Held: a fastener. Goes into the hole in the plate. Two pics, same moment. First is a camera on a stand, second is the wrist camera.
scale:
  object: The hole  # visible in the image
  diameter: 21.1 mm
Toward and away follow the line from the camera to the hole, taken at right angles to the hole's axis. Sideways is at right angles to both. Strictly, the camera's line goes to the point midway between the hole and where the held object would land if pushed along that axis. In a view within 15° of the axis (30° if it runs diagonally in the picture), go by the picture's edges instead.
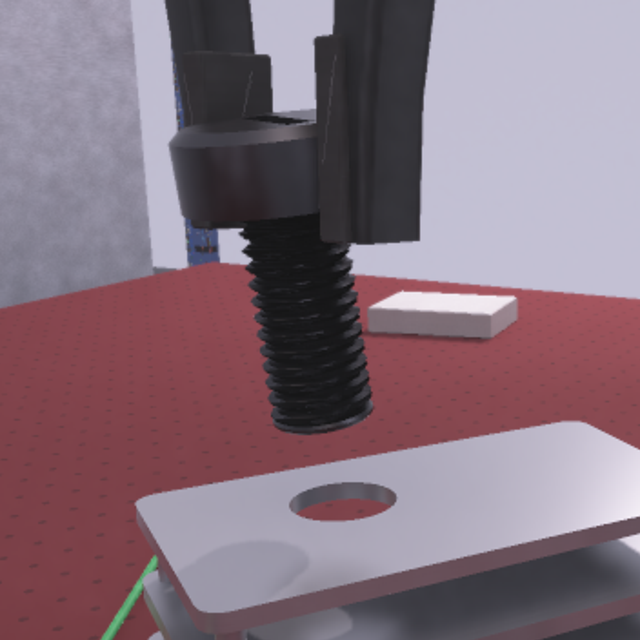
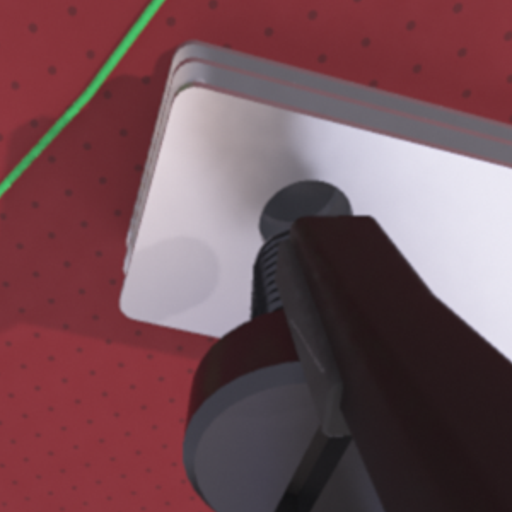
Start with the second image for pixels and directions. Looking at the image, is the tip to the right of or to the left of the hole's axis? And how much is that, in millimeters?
3 mm left
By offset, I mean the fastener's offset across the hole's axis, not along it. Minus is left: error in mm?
-3 mm
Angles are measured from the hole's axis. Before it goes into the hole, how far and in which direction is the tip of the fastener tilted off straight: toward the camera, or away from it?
3° away from the camera
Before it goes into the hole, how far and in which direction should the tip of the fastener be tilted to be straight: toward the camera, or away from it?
3° toward the camera
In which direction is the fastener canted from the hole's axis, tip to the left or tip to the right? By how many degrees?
5° right
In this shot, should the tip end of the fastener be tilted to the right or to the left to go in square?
It should be tilted to the left.
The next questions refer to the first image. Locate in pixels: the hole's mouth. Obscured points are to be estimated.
(343, 500)
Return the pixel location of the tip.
(324, 417)
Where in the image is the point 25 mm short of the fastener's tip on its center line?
(304, 292)
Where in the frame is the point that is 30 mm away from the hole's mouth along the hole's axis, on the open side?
(336, 355)
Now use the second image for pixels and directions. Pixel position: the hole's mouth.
(305, 223)
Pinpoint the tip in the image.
(300, 266)
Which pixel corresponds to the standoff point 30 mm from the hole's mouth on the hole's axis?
(327, 298)
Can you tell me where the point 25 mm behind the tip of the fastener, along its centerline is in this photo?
(305, 338)
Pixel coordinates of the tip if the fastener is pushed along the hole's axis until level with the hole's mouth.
(289, 223)
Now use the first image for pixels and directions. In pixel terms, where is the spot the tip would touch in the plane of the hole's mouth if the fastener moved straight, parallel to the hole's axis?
(328, 505)
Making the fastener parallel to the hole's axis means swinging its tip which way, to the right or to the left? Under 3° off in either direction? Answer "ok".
left
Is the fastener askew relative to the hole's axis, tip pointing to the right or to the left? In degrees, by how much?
6° right
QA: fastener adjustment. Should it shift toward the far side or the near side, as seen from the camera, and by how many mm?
Far side, 2 mm
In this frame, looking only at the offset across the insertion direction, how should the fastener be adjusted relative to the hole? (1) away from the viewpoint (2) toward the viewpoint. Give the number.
1
